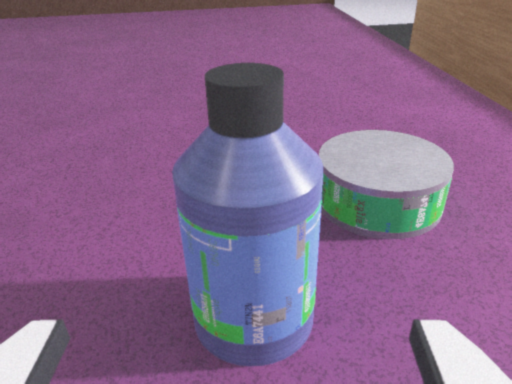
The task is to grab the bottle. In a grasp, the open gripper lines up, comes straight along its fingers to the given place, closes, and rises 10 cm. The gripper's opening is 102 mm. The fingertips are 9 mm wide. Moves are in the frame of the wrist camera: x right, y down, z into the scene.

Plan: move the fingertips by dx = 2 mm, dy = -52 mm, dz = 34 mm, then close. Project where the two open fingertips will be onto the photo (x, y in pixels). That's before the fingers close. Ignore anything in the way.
(112, 164) and (382, 160)

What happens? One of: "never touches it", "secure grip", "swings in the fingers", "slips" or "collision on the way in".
slips

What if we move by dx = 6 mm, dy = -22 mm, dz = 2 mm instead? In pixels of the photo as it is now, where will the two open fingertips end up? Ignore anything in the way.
(90, 255) and (427, 253)

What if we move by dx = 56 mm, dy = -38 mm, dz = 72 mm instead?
(254, 197) and (475, 195)

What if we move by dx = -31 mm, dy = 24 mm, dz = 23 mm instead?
(9, 373) and (297, 374)
